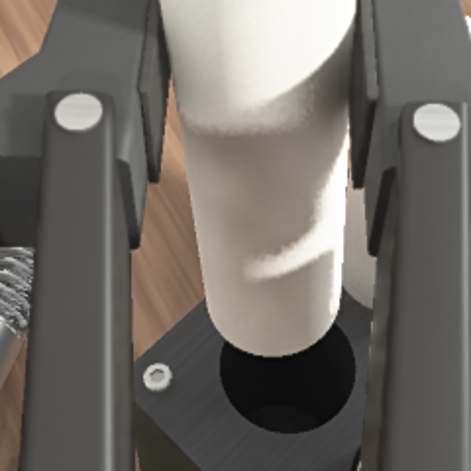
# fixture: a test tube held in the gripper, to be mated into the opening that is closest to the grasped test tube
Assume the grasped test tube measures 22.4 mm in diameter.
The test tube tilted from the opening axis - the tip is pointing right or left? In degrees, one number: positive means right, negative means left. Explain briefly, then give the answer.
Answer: Tip at [273, 295]
50 mm back along its center line: [263, 113]
If it were straight, that would be at [284, 111]
The difference has a component of 20.2 px left
At about 7.61 px/mm, that's 20.2 / 7.61 = 2.7 mm
Its top leans asin(2.7 / 50) = 3° that way, so its tip points right
=> 3
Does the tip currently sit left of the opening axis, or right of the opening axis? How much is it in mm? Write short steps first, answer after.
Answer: Tip at [273, 295], opening at [287, 365]
Gap along the axis ≈ 20.4 mm
Pushed straight in, it lands at [270, 349]
Its miss has a component of 18.8 px left
Scale that way ≈ 5.5 px/mm
Offset = 18.8 / 5.5 = 3.4 mm
=> 3.4 mm left
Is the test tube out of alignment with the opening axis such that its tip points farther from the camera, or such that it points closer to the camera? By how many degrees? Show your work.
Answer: If it were straight, the test tube would be seen about 28° from end-on
It's seen about 28° from end-on
Its top leans 28 - 28 = 0°
=> 0 deg
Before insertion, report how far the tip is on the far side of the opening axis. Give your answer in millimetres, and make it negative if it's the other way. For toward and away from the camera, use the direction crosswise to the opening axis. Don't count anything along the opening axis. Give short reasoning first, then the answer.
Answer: Tip at [273, 295], opening at [287, 365]
Gap along the axis ≈ 20.4 mm
Pushed straight in, it lands at [270, 349]
Its miss has a component of 14.3 px farther from the camera
Scale that way ≈ 5.23 px/mm
Offset = 14.3 / 5.23 = 2.7 mm
=> 2.7
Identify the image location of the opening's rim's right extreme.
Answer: [355, 371]
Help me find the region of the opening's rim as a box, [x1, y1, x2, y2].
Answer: [219, 303, 355, 433]
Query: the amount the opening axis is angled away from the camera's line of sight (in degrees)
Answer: 24
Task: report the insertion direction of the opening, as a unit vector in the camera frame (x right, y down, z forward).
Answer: [-0.02, 0.67, 0.74]
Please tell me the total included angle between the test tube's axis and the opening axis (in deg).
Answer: 3
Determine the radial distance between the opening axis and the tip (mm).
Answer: 4.4
